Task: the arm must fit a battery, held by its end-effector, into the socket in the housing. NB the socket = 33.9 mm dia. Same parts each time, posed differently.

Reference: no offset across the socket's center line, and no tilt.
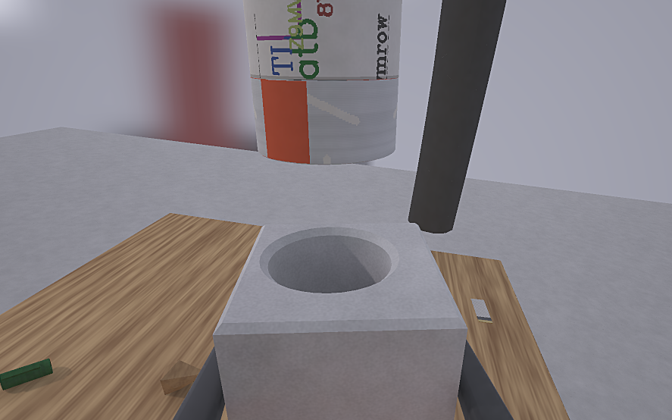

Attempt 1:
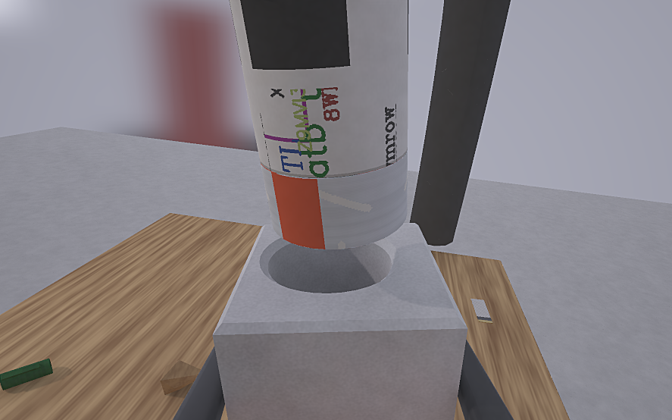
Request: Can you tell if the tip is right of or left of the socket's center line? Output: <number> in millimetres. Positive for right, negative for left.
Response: 2.7
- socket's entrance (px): (330, 254)

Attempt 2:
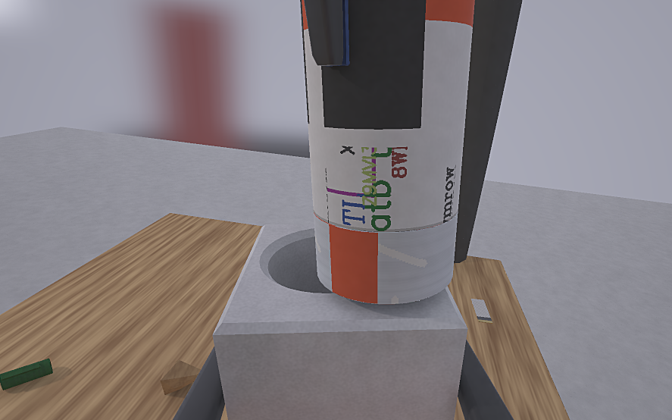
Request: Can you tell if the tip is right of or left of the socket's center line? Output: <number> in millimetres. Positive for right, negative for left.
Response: 14.1
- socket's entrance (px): (330, 254)

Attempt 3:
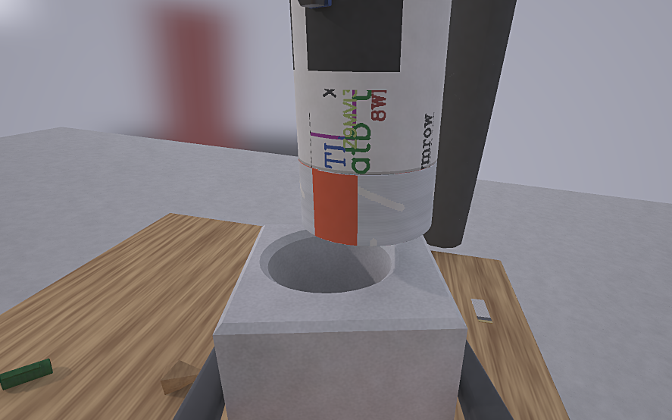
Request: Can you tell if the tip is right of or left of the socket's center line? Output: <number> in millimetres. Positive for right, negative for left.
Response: 9.7
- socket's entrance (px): (330, 254)

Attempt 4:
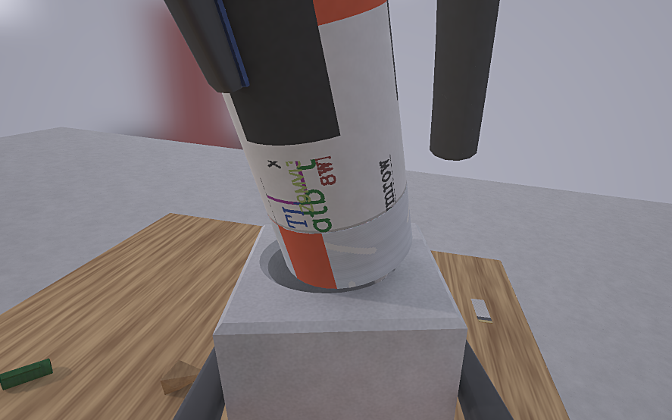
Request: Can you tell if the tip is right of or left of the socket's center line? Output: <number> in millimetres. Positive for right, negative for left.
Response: 4.8
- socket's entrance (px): (330, 254)

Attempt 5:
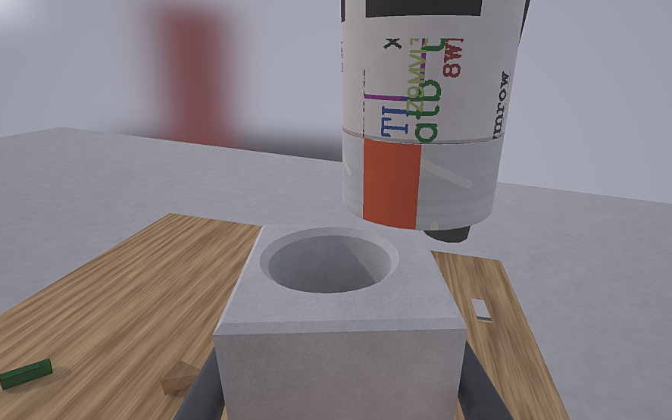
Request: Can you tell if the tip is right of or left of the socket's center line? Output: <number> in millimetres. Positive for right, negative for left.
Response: 21.0
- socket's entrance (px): (330, 254)

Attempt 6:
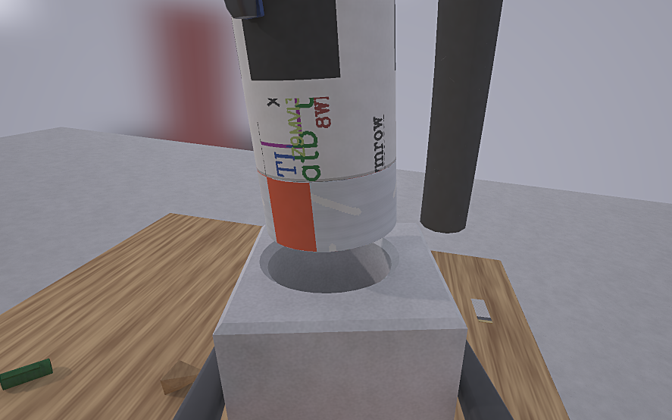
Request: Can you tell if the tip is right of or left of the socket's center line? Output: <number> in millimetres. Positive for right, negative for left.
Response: 0.8
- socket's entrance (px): (330, 254)
